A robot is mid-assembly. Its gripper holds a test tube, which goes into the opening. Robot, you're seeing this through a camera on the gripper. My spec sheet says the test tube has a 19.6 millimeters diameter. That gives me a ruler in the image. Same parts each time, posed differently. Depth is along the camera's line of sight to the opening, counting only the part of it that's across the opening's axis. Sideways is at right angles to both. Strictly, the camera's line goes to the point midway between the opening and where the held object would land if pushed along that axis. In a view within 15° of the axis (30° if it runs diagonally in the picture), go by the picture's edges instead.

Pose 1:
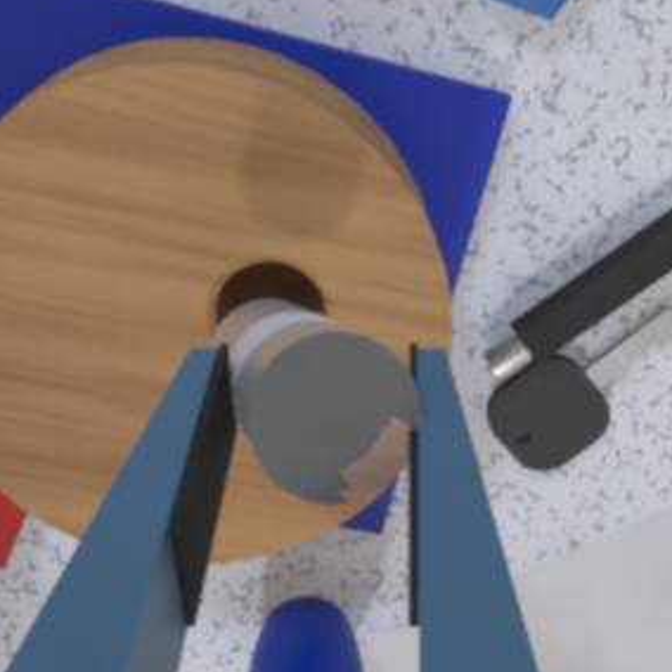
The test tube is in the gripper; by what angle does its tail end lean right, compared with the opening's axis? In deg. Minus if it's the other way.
7
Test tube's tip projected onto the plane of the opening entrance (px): [271, 316]

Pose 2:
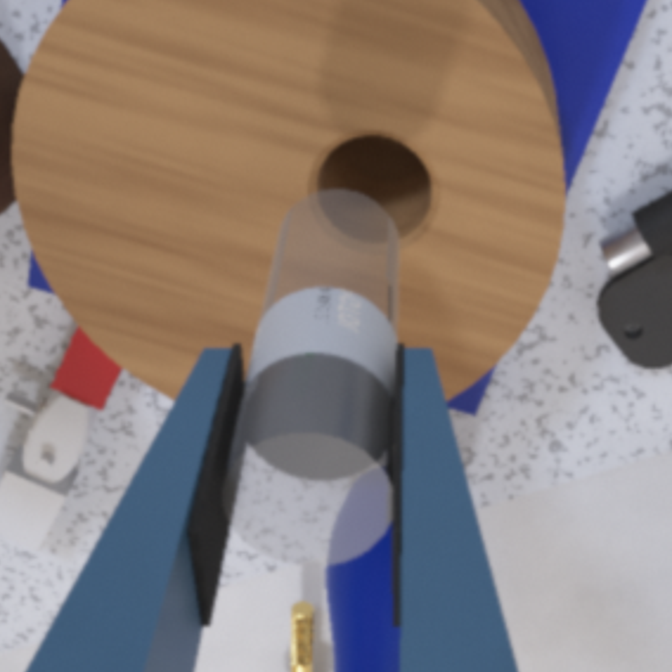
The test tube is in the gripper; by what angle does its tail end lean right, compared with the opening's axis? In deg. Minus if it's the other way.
3
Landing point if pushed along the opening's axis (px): [350, 199]

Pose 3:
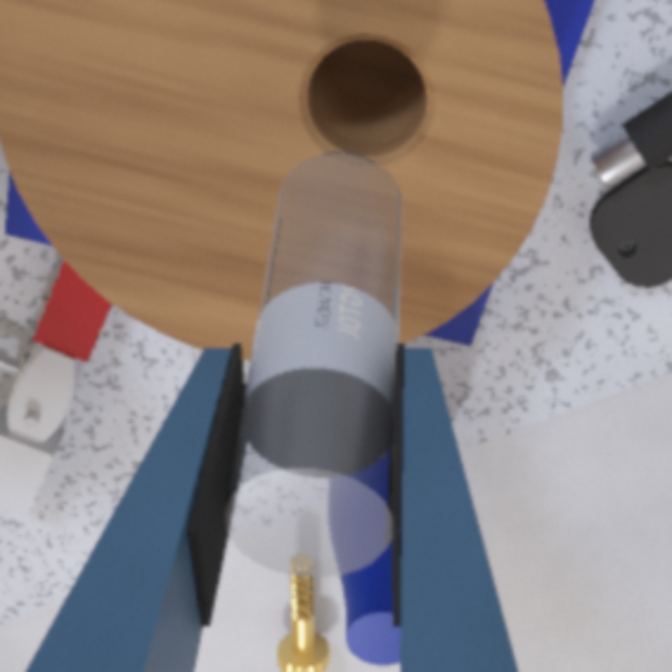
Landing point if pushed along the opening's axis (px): [347, 151]

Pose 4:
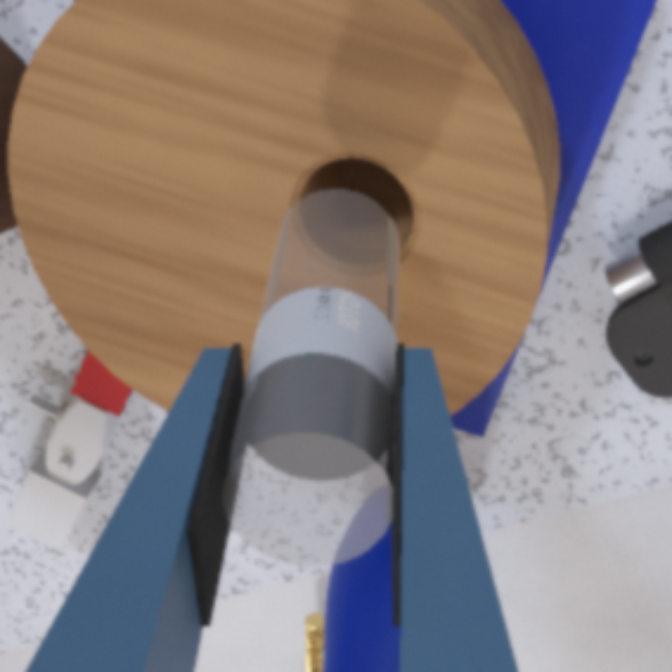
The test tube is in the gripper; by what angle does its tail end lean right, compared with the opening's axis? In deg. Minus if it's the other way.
9
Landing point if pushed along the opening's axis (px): [357, 207]
